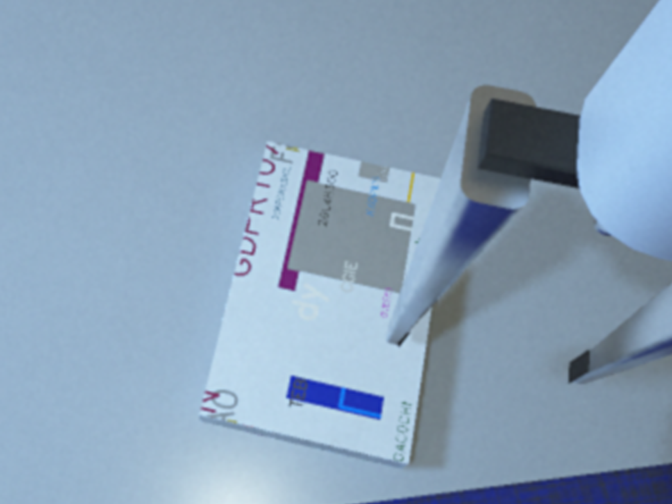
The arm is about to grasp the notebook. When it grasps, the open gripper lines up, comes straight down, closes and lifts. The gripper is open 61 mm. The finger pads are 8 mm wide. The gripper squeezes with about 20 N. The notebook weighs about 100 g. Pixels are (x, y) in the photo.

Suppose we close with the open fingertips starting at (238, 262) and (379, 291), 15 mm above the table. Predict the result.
The fingers miss it, and close on air.
